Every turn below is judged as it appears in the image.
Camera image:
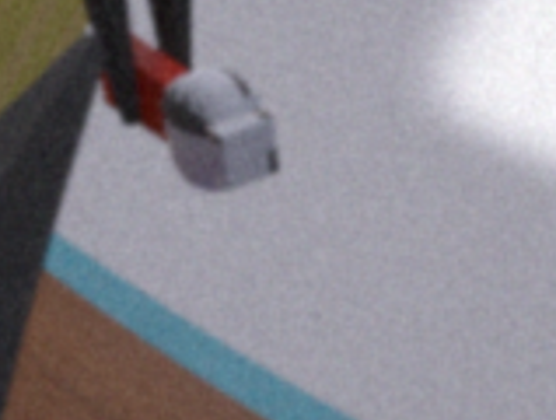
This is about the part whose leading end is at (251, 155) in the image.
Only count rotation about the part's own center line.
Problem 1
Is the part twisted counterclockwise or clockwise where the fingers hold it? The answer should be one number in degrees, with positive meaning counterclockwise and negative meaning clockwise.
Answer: +10

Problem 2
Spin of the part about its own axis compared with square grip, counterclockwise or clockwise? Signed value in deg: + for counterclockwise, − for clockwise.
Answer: +10
